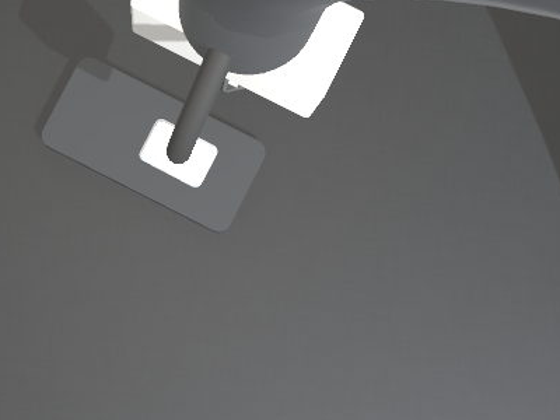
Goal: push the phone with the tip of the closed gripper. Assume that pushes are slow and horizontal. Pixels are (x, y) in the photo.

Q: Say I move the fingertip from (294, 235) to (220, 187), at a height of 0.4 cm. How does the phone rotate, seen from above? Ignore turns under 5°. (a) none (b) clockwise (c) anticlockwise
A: a

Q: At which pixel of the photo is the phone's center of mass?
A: (153, 144)

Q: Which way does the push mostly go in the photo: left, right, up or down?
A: left
